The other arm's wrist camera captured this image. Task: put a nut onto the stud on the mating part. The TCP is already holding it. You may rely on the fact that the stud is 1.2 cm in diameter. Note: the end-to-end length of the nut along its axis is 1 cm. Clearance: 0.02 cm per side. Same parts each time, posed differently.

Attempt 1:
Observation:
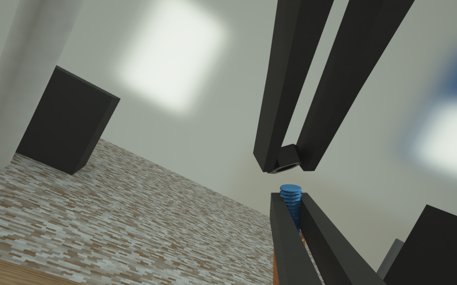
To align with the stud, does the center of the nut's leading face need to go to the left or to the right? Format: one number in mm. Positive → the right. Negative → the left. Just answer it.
2.7
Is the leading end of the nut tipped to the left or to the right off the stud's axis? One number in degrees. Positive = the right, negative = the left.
22
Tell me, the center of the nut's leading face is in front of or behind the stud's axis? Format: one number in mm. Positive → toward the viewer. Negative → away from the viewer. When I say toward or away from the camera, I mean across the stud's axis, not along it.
-4.0
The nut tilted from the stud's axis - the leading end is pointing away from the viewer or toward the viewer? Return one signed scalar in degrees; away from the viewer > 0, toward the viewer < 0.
-22
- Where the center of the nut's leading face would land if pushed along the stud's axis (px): [285, 184]

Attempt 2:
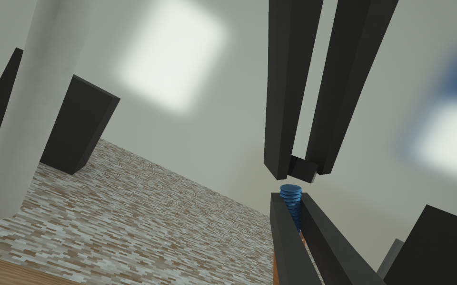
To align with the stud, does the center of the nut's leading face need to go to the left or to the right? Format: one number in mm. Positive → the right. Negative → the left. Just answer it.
-1.7
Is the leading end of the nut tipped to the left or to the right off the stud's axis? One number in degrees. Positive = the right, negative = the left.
-19
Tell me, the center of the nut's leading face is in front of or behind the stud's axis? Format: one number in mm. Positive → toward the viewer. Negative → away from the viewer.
1.2
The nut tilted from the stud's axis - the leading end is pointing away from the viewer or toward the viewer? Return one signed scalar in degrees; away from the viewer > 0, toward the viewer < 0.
-12
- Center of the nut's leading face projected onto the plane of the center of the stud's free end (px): [293, 188]

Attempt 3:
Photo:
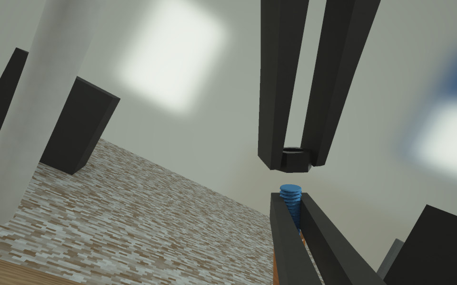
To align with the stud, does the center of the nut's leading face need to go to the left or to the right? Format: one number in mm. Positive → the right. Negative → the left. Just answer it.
0.0
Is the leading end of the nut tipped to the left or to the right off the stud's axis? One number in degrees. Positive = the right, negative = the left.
0
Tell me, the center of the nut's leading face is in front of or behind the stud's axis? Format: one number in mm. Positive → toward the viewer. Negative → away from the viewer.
0.0
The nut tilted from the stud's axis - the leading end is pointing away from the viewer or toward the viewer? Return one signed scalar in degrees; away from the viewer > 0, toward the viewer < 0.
0
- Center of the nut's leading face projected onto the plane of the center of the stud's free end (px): [290, 187]

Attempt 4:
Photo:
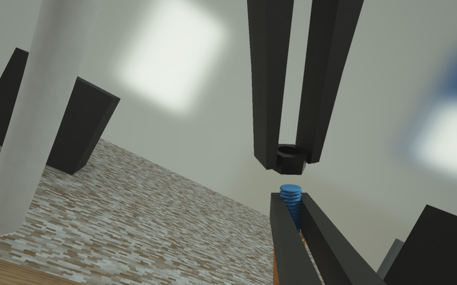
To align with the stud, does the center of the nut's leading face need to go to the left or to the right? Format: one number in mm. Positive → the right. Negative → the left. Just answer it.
2.8
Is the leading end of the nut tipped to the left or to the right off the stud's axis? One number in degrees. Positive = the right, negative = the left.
-6
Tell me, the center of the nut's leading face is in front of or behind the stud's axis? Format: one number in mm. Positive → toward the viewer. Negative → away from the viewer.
-4.3
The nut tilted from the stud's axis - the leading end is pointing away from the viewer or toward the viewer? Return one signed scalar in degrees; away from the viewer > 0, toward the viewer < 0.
12
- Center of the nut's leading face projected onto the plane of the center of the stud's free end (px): [285, 184]

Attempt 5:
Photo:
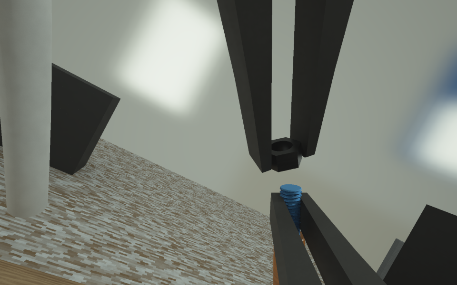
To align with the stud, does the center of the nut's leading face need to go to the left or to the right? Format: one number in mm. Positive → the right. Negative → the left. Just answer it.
4.5
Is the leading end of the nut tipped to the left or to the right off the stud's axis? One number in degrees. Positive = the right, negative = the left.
7
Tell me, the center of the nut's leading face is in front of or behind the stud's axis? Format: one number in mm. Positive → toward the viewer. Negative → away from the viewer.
-4.4
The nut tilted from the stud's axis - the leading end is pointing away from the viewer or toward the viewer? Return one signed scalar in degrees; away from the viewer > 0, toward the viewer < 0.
19
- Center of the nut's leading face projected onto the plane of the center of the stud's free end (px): [282, 184]

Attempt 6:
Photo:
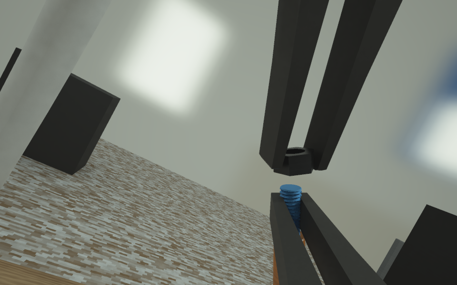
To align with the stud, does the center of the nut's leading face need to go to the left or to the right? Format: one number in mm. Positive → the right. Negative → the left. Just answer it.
-1.5
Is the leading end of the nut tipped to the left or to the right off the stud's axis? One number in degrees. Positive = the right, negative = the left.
5
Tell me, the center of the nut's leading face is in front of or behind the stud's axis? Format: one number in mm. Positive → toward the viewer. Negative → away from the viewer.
2.7
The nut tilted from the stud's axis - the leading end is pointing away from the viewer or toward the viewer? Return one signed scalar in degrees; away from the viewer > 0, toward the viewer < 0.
3
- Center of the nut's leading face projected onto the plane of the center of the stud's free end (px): [293, 188]

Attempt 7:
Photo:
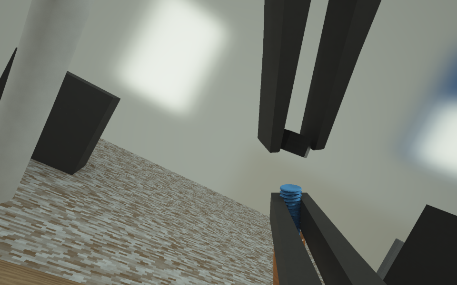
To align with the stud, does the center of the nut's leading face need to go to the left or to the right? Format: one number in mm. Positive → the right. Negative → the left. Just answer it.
2.1
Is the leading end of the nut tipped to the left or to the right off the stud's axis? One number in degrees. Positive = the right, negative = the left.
-20
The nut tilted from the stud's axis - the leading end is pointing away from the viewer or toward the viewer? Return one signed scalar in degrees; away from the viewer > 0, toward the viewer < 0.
-9
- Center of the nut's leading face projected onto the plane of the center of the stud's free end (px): [286, 187]
